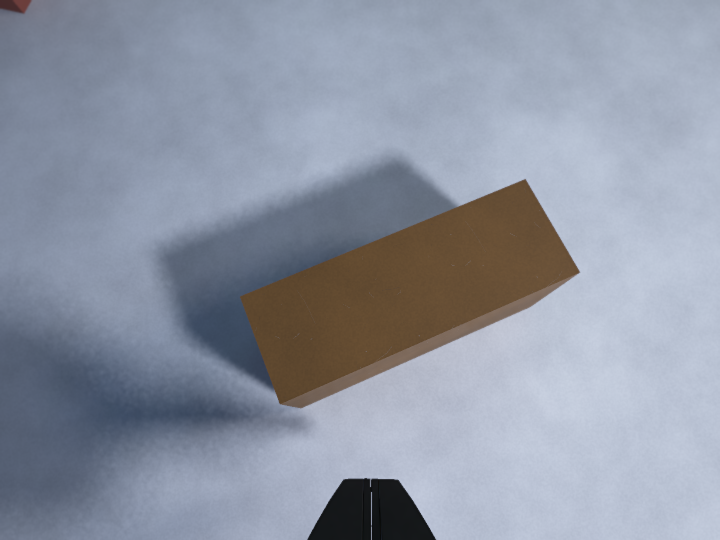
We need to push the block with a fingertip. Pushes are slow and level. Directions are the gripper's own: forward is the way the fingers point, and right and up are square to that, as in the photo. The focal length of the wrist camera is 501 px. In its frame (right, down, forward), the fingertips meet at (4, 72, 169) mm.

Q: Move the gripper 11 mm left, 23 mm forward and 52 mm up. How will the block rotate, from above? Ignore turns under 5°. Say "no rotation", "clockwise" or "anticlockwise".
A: clockwise
